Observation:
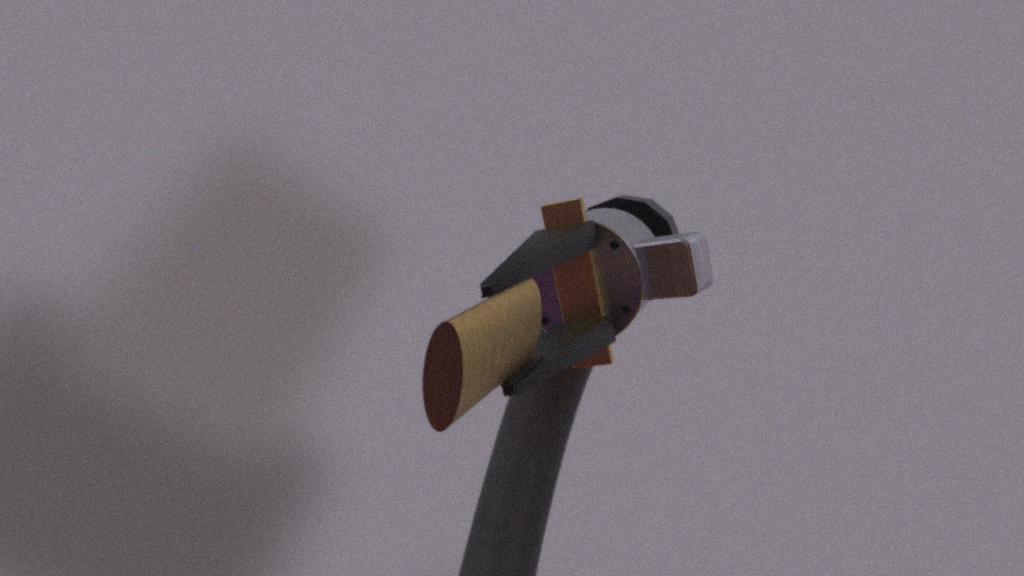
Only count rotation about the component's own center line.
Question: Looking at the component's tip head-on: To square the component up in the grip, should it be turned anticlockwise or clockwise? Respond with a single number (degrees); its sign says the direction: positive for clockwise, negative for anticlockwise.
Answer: -19.0
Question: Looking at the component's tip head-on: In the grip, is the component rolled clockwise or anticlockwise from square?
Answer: clockwise
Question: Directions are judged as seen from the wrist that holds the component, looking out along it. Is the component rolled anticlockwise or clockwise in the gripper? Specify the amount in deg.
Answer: anticlockwise, 19.0 degrees
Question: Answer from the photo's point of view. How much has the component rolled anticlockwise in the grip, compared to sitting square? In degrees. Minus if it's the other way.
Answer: -19.0
